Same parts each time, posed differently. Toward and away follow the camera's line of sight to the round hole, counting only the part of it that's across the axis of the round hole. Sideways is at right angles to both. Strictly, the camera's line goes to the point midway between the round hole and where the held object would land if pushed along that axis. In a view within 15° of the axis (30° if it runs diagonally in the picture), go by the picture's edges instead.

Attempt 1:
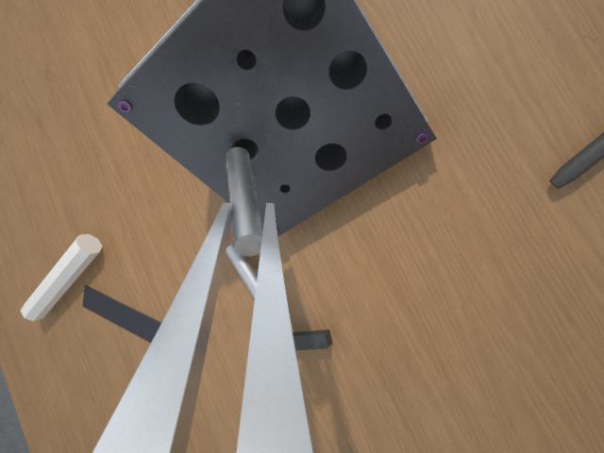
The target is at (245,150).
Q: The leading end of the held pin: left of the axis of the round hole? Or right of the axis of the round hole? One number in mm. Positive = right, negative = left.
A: -3

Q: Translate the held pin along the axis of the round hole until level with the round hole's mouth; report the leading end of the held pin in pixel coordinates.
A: (238,150)

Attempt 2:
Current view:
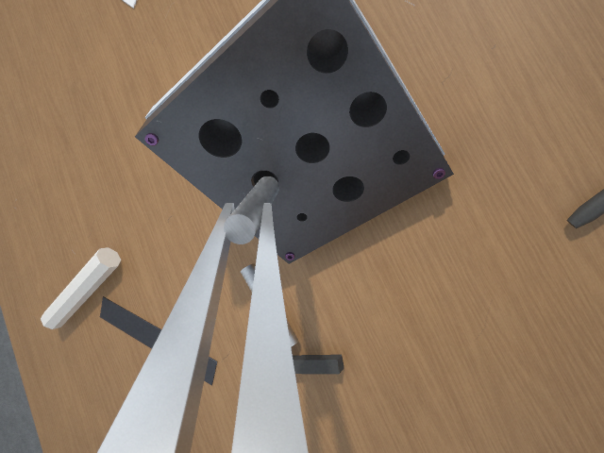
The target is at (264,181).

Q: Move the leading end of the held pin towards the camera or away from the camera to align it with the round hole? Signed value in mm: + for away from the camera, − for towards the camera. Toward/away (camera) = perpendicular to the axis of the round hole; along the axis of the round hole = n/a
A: -1

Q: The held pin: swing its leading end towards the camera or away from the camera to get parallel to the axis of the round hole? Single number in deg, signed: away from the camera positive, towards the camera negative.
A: -21

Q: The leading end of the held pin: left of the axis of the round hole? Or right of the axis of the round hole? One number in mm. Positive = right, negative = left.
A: 2

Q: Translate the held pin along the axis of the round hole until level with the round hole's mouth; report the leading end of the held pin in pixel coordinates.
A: (268,183)

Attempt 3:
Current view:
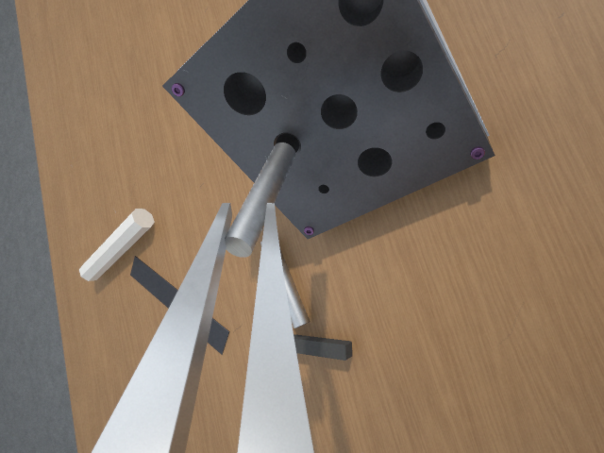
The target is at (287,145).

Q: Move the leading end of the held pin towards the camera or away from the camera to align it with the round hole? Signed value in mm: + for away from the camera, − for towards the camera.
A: 0

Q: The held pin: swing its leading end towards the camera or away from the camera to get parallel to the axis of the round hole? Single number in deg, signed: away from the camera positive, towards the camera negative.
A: 6

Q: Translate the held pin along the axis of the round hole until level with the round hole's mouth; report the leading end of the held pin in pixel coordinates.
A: (287,145)

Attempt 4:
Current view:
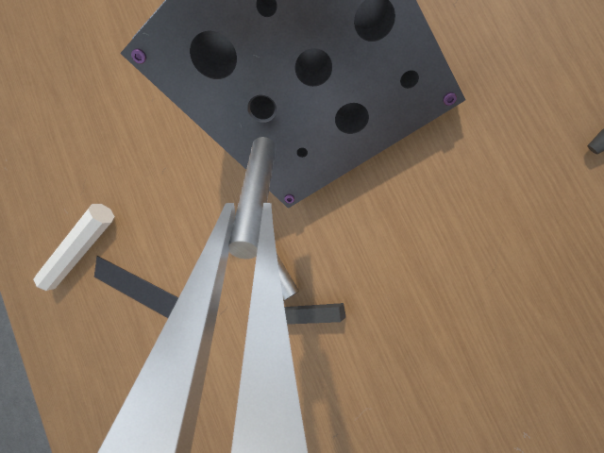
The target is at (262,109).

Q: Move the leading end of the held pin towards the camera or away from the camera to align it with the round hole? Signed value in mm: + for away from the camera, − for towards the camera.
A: -12

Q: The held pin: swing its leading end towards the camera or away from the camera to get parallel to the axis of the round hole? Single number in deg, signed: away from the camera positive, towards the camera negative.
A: 7

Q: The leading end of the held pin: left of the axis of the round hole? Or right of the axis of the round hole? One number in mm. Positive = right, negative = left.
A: 3

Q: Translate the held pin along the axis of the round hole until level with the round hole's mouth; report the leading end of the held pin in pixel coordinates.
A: (266,132)

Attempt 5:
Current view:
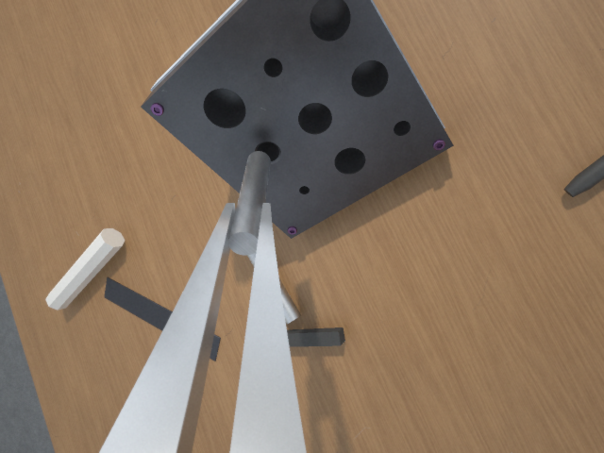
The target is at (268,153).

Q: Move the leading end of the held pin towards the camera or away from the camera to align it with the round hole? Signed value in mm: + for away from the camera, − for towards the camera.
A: 2

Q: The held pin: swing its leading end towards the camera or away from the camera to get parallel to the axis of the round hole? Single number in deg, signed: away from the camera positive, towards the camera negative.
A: -3

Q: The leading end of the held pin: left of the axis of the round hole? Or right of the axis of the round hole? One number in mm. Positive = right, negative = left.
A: -4

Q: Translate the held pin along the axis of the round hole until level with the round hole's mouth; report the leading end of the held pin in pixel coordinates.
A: (261,148)

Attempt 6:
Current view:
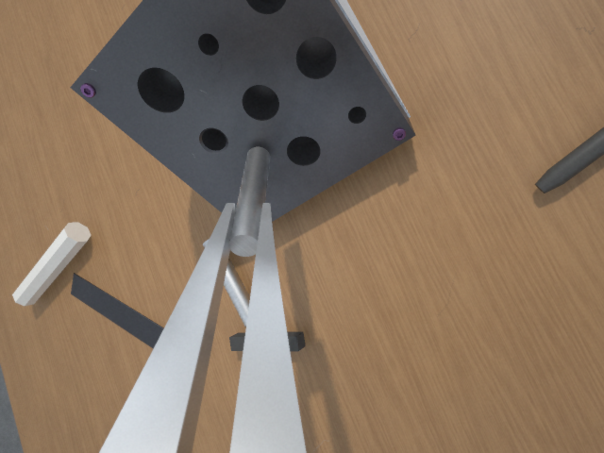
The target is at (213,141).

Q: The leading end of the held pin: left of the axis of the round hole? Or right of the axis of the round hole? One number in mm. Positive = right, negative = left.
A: 21

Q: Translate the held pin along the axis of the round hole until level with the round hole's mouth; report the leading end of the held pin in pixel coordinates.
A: (259,153)

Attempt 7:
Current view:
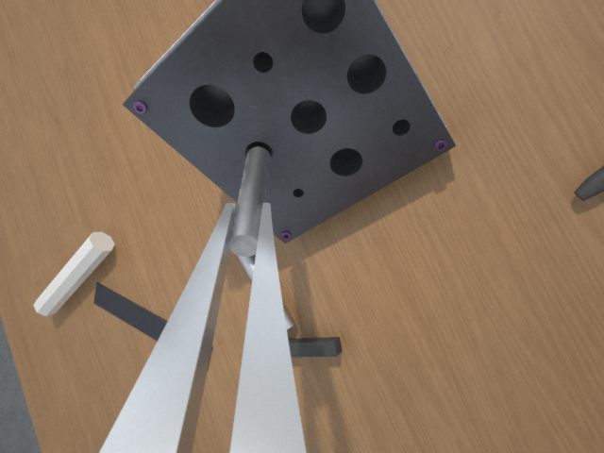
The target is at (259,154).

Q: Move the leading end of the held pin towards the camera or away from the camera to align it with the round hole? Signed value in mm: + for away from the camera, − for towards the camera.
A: 0

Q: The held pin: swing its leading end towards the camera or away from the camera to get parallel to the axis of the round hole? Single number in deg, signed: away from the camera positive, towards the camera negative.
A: 0

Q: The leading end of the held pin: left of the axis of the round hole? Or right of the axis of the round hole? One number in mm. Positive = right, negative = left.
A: 0

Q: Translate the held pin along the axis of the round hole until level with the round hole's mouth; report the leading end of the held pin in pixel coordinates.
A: (259,154)

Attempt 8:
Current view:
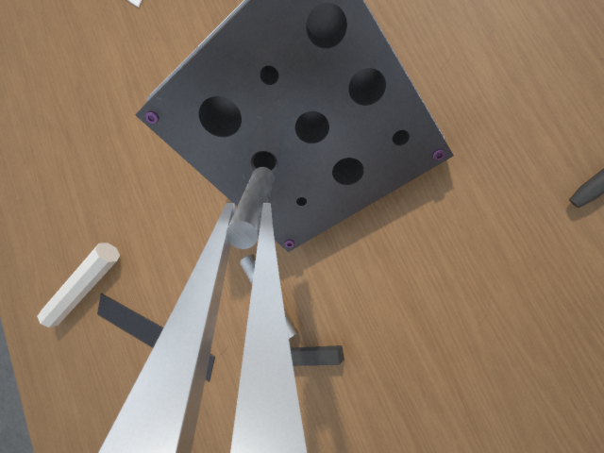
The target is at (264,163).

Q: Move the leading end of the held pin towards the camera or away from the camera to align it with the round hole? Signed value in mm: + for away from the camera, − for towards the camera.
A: -4

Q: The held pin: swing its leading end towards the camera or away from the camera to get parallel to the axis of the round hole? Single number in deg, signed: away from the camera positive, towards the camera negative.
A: -12

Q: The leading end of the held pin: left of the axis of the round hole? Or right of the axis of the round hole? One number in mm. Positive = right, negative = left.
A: 1

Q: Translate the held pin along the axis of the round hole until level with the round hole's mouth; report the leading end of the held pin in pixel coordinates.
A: (264,170)
